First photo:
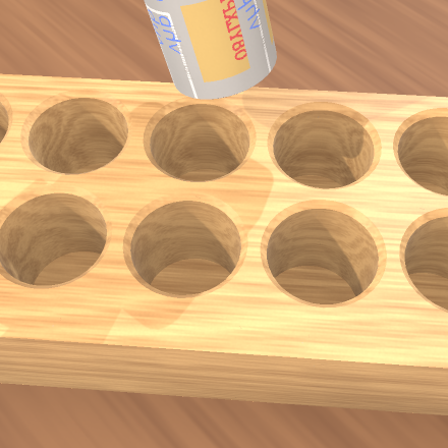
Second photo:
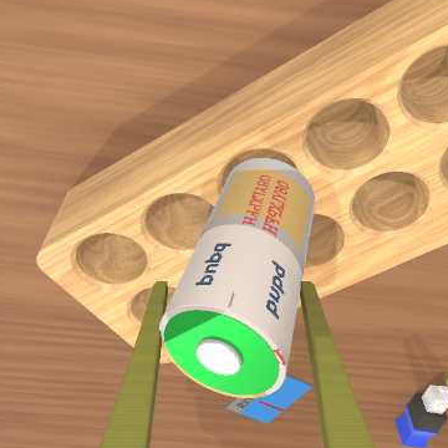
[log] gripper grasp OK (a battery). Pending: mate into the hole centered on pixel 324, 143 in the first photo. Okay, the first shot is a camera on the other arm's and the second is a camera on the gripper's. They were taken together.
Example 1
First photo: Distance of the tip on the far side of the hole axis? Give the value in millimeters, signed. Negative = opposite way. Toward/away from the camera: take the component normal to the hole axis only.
9.7
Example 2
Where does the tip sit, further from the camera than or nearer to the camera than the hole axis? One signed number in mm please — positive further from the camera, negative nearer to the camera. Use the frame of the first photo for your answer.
9.7
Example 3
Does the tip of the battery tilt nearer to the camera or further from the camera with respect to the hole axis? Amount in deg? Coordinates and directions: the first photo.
Nearer, 10 deg
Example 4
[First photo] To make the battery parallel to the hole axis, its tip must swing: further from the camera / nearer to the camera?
Further
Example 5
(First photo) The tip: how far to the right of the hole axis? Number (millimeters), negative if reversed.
-33.5
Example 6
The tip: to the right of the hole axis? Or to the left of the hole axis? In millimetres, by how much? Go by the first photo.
Left, 33.5 mm
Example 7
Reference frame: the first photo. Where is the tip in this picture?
[224, 67]
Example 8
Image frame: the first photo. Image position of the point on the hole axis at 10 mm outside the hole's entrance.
[328, 122]
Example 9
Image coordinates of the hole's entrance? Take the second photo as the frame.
[349, 139]
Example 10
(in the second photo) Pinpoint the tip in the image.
[269, 195]
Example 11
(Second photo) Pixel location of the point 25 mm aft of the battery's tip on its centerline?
[253, 245]
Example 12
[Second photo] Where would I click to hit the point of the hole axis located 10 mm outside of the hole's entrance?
[355, 154]
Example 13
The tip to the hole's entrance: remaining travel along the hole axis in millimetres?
21.2 mm
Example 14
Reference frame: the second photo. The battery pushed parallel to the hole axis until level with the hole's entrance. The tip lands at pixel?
[264, 160]
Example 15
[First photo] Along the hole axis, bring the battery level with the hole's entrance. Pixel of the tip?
[225, 115]
